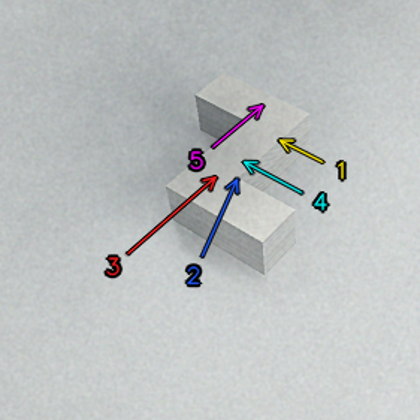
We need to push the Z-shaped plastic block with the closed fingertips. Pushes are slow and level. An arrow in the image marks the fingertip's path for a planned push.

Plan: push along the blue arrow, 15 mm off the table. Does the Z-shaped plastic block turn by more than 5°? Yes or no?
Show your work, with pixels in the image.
The push goes from (202, 256) to (236, 179).
In the image, it goes mostly up.
The center of mass is at (242, 165).
The push's line passes through the center of mass.
Pushing up, through the center of mass, slides it with almost no turn.
Answer: No
